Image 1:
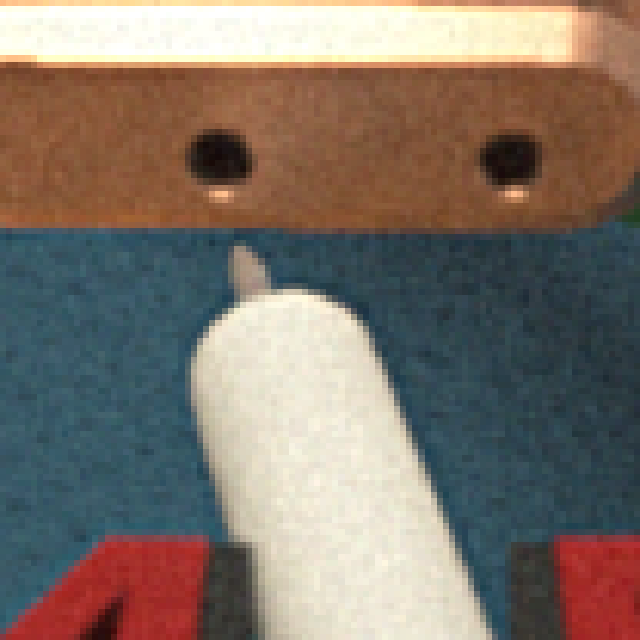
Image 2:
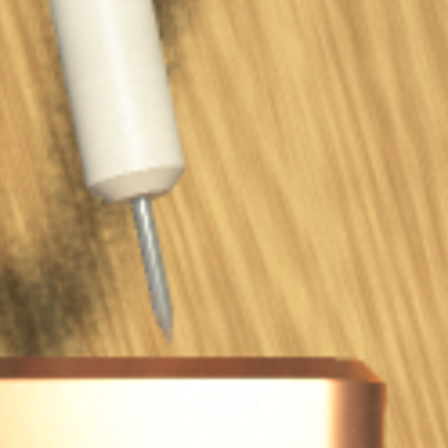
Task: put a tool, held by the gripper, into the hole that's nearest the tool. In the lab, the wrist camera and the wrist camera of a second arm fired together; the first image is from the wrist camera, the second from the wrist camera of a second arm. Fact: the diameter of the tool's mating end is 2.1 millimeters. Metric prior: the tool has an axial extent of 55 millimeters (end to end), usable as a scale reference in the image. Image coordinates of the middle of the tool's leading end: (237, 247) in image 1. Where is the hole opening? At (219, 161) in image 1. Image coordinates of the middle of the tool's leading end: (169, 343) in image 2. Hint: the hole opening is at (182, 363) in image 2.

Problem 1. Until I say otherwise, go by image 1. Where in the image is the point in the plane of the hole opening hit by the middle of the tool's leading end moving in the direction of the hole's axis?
(240, 229)
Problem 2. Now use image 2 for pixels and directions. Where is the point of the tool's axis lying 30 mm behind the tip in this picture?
(111, 55)
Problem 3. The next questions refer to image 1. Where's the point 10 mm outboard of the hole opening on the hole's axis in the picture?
(208, 237)
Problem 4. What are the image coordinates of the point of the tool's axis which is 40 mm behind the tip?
(357, 594)
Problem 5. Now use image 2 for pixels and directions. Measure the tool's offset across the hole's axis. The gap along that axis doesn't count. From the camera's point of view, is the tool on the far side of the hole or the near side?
The far side
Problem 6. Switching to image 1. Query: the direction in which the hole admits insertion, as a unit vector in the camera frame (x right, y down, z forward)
[0.02, -0.36, 0.93]
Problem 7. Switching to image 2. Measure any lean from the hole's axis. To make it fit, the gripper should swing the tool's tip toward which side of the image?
Left
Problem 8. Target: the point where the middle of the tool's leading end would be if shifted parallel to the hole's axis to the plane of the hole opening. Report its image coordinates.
(169, 366)
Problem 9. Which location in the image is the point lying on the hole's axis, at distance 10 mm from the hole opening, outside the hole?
(182, 263)
